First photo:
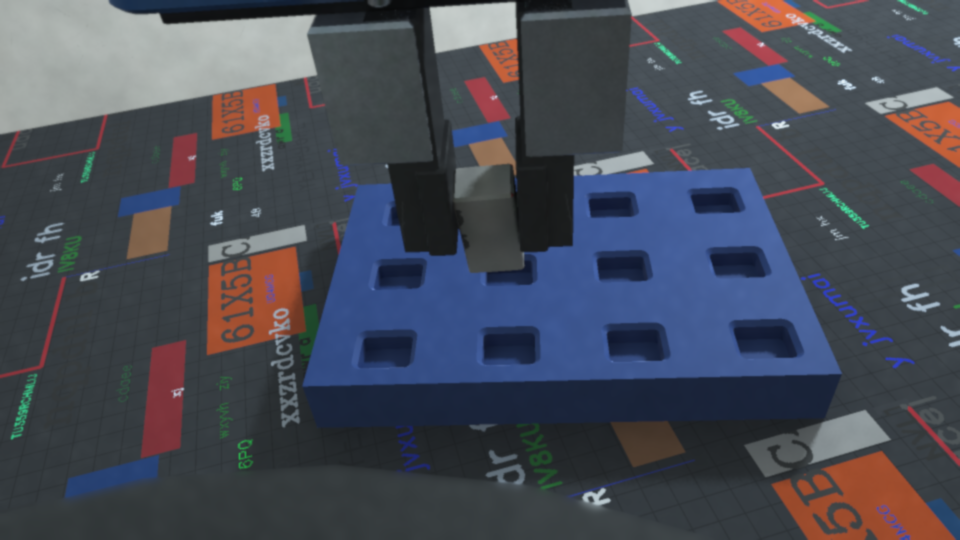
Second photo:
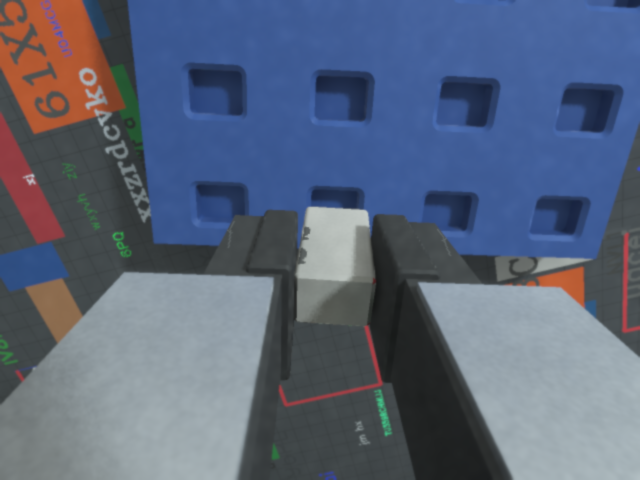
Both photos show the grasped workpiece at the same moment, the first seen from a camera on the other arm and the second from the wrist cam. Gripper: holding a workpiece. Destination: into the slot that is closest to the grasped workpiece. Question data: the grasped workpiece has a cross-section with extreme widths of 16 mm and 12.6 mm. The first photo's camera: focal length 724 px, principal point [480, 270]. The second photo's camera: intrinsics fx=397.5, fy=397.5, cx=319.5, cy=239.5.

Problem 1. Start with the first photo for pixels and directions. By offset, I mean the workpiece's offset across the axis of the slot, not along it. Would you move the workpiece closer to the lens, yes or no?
Yes
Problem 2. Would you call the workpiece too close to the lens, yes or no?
No
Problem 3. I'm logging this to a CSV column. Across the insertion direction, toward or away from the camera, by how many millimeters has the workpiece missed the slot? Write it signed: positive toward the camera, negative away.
-4.7
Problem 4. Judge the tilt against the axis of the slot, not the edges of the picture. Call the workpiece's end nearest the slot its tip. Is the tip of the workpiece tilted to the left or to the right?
The tip is tilted to the right.
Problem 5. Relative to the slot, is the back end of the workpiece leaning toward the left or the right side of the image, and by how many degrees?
Toward the left side, 4 degrees
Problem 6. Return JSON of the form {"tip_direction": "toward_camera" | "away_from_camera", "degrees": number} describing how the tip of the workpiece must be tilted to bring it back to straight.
{"tip_direction": "toward_camera", "degrees": 10}
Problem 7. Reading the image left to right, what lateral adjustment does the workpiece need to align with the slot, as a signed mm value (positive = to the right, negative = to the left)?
+1.6 mm
